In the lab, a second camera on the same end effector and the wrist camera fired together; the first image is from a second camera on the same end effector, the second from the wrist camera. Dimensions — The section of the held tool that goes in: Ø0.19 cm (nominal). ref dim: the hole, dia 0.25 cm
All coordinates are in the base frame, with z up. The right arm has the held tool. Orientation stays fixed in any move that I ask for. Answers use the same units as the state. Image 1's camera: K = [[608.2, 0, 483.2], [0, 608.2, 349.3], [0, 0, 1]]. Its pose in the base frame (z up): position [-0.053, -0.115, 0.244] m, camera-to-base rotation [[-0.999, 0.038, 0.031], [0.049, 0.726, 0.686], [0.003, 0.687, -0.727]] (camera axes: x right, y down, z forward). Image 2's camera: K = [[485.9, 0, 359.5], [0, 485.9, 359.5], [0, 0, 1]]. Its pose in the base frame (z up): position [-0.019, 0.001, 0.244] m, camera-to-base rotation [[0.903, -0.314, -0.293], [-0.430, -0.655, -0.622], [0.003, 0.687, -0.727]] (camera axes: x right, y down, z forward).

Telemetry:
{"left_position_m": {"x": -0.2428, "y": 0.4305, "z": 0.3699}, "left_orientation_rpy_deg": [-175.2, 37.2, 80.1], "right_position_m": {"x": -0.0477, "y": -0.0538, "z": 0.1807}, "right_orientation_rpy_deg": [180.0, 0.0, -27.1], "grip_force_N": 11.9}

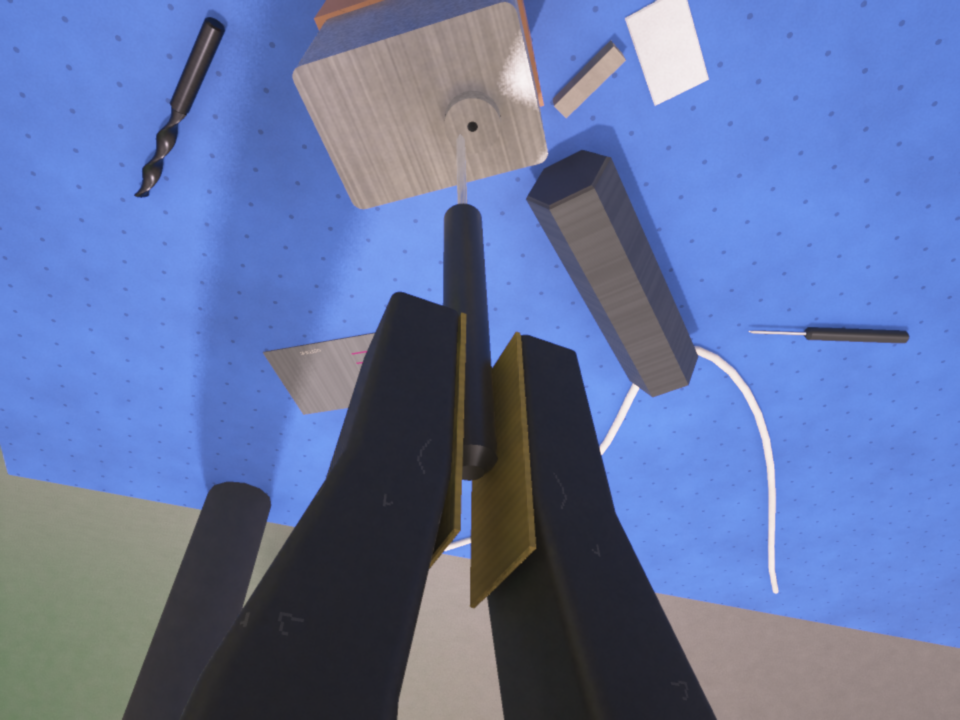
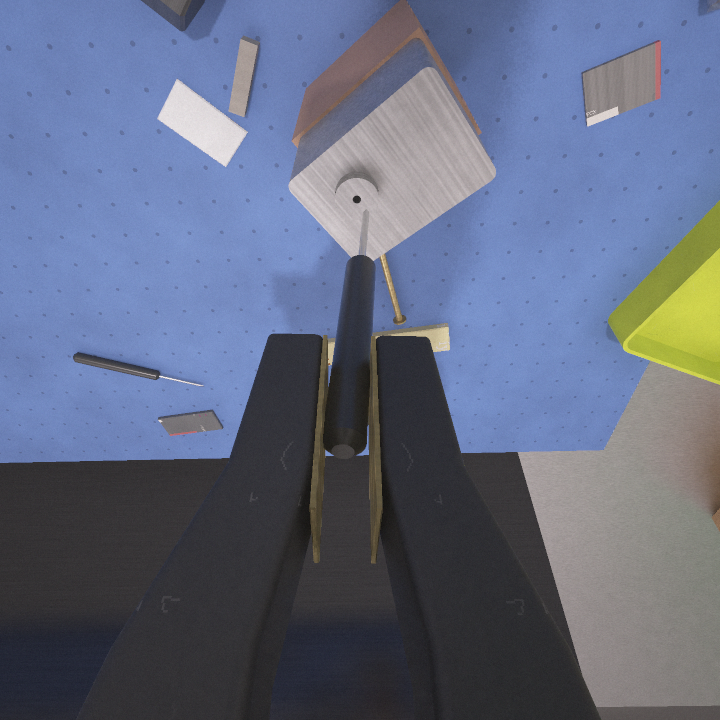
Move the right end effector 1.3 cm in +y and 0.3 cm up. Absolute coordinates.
{"x": -0.0477, "y": -0.0408, "z": 0.1837}
